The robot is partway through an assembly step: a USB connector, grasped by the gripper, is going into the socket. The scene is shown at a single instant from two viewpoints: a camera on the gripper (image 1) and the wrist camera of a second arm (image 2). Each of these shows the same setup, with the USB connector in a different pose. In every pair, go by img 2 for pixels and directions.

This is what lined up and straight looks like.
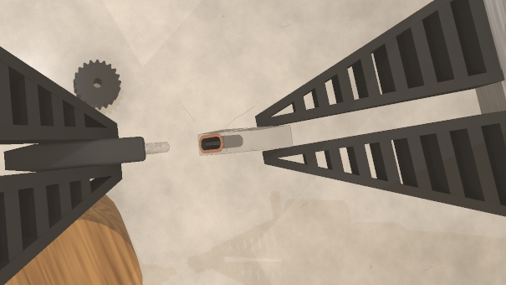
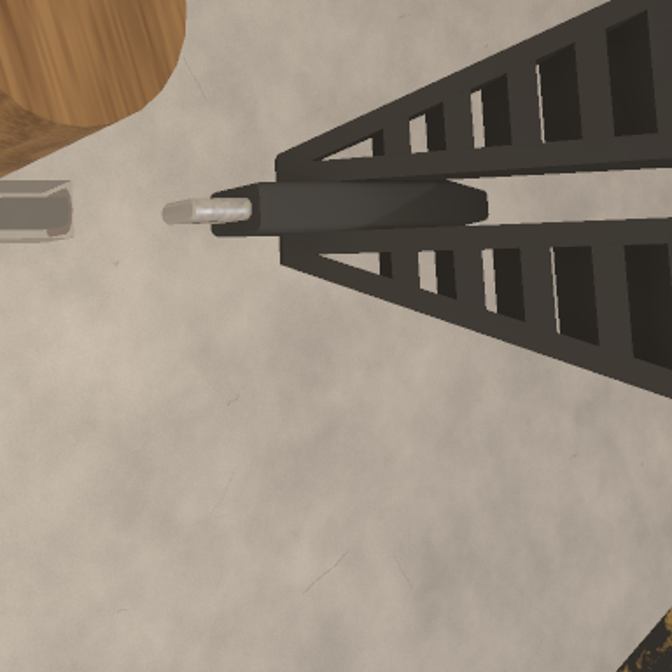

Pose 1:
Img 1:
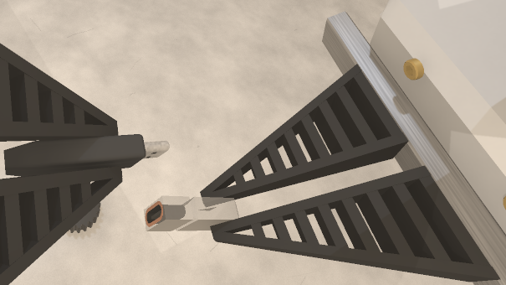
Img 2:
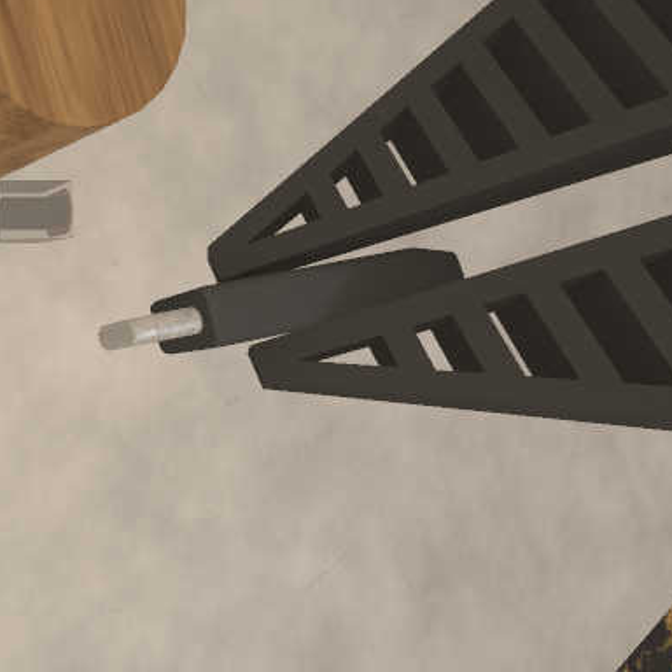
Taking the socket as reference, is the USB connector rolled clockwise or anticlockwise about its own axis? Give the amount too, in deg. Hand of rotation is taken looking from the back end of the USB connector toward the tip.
10.1° clockwise

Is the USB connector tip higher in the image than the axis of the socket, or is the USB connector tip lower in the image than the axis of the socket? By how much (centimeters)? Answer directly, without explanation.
1.3 cm lower

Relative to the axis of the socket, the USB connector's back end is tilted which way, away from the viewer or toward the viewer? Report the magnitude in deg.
4.8° away

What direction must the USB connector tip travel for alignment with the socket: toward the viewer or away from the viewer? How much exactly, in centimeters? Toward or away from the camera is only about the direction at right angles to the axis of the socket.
1.2 cm away
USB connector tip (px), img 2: (114, 336)
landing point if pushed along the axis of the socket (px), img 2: (99, 336)

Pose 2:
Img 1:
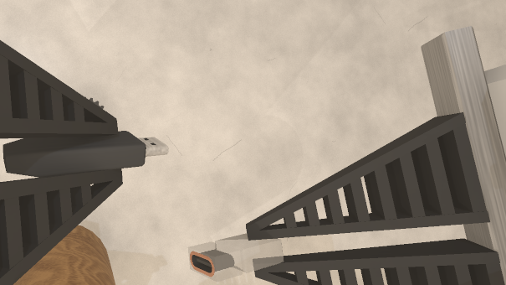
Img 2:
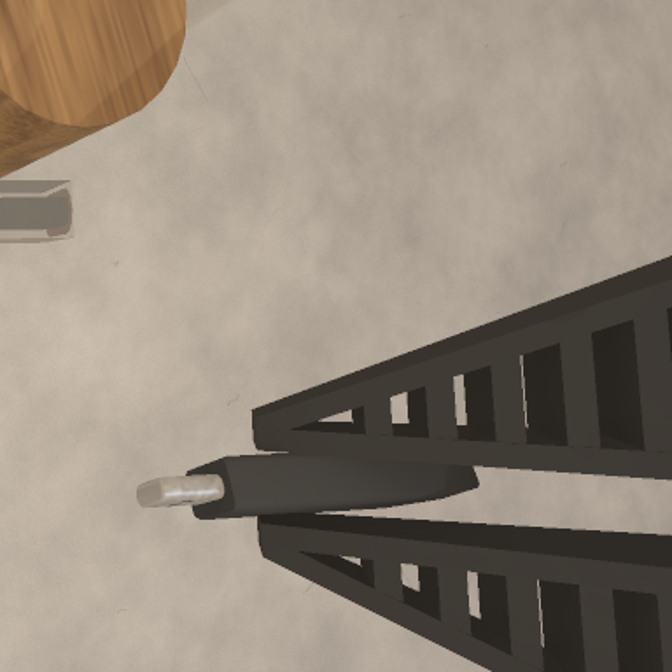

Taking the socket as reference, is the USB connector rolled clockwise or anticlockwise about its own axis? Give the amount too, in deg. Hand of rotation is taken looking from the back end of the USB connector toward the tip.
23.8° clockwise

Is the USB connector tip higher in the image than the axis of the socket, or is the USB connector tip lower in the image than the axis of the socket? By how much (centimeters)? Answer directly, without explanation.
3.1 cm lower

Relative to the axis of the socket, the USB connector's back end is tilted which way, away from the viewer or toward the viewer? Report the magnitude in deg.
0.8° toward
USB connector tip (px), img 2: (148, 493)
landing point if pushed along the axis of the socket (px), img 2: (69, 498)
